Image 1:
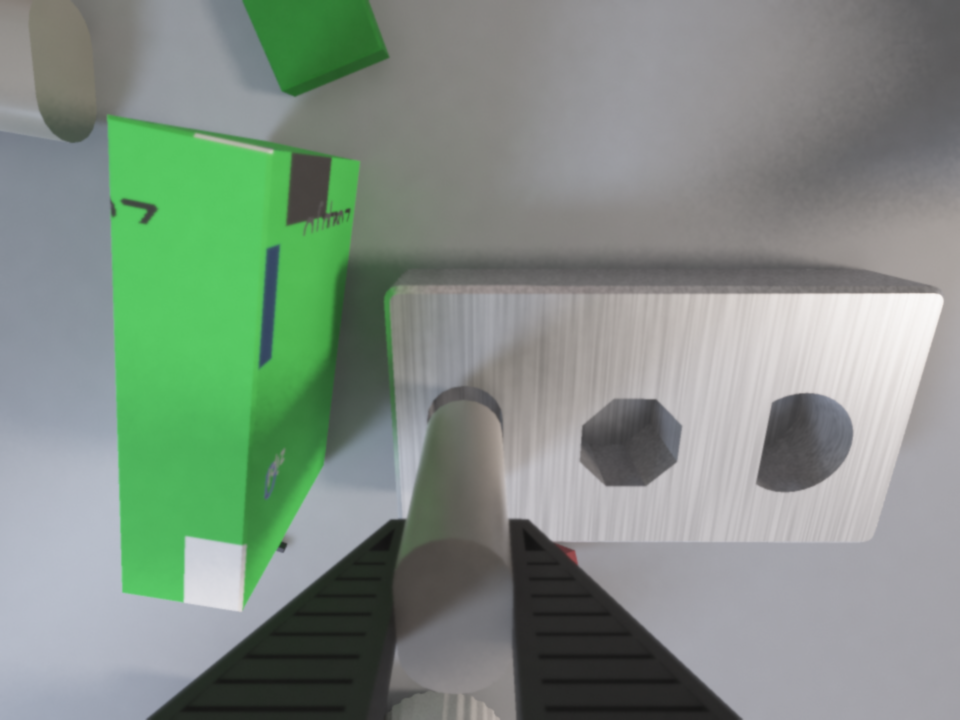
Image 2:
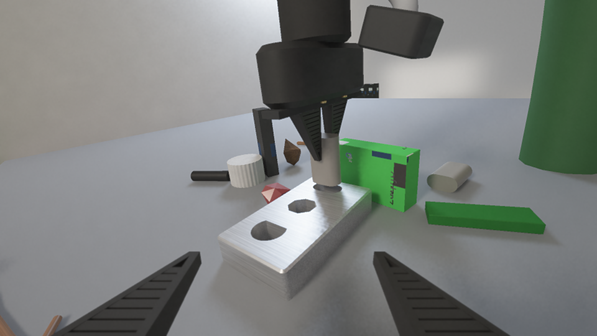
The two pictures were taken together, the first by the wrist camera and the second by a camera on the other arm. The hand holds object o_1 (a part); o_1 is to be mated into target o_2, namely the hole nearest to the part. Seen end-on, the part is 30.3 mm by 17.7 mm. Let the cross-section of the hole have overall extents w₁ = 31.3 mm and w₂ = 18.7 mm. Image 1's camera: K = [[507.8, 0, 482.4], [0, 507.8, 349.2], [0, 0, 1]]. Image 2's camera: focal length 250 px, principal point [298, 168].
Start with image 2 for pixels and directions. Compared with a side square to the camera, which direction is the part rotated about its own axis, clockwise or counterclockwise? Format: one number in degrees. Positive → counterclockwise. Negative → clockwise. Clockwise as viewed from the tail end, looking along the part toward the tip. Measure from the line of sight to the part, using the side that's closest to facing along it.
-34
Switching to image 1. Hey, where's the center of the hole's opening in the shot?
[465, 443]
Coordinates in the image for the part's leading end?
[464, 458]
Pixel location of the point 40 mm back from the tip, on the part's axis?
[455, 588]
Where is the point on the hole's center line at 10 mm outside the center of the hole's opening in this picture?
[463, 465]
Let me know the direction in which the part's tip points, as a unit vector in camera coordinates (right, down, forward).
[0.00, -0.33, 0.95]
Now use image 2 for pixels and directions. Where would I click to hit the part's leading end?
[326, 181]
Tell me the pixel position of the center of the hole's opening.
[327, 187]
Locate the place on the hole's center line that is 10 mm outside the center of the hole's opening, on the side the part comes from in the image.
[326, 178]
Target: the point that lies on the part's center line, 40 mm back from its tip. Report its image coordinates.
[323, 142]
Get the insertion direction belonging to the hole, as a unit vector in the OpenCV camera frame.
[0.10, 0.93, 0.35]
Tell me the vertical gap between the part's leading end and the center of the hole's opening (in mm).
6.9 mm
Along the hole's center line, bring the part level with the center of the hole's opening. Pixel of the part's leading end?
[327, 187]
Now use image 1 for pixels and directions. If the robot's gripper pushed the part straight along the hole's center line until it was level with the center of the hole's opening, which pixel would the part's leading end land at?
[465, 444]
